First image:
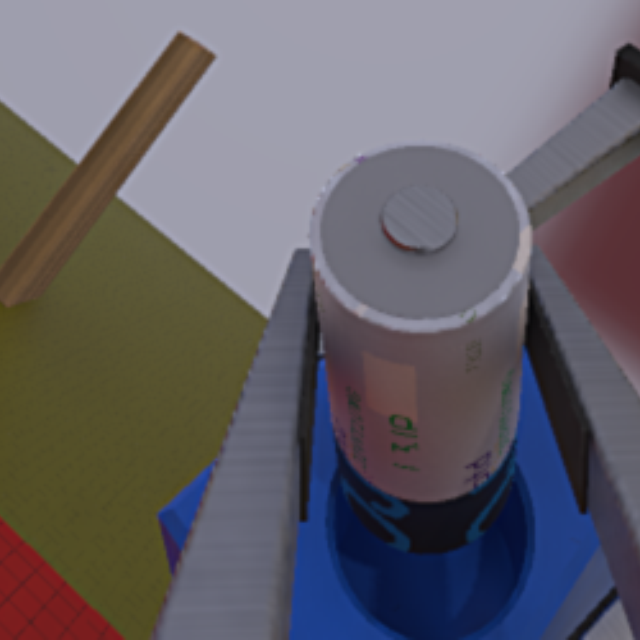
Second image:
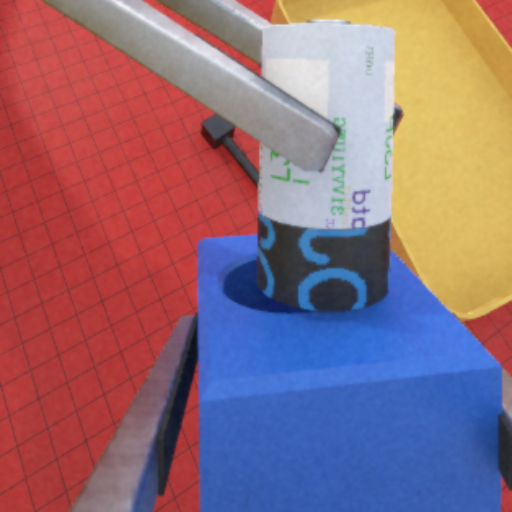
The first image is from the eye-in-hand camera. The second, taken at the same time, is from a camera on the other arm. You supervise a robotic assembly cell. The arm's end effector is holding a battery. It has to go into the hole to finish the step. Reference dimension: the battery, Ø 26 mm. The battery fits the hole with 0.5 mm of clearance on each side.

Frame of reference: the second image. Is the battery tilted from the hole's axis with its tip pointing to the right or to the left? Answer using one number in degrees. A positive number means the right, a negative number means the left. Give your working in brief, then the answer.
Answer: Tip at (322, 282)
50 mm back along its center line: (328, 28)
If it were straight, that would be at (322, 27)
The difference has a component of 6.6 px to the right
At about 5.11 px/mm, that's 6.6 / 5.11 = 1.3 mm
Its back end leans asin(1.3 / 50) = 1° that way, so its tip points to the left
So: -1
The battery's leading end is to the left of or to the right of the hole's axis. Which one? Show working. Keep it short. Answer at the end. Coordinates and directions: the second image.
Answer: Tip at (322, 282), hole at (289, 277)
Gap along the axis ≈ 0.8 mm
Pushed straight in, it lands at (322, 286)
Its miss has a component of 33.3 px to the right
Scale that way ≈ 4.98 px/mm
Offset = 33.3 / 4.98 = 6.7 mm
So: right
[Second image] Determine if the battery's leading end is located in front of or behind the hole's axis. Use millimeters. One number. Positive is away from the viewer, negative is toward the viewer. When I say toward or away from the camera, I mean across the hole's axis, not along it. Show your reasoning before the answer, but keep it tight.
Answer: The second image: tip at (322, 282), hole at (289, 277)
The first image: tip at (425, 449), hole at (430, 513)
Let g be the gap along the axis, d the offset away from the second image's camera, and s the offset to the right in the second image
s ≈ 6.7 mm
In the second image it looks -1.0 mm out along the axis: 0.91 g + 0.41 d - 0.01 s = -1.0
In the first image it looks 7.3 mm out along the axis: 0.4 g - 0.61 d + 0.68 s = 7.3
Solving: g = 0.8 mm, d = -4.0 mm
So: -4.0
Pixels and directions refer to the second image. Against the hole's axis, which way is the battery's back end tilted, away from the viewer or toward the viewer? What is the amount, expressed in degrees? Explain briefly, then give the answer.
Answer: If it were straight, the battery would be seen about 65° from end-on
It's seen about 68° from end-on
Its back end leans 68 - 65 = 3° away from the viewer, so its tip points toward the viewer
So: 3° away
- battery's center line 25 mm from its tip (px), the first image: (422, 348)
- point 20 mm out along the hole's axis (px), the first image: (436, 435)
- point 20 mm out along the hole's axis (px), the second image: (288, 180)
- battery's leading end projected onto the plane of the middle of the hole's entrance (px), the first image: (425, 452)
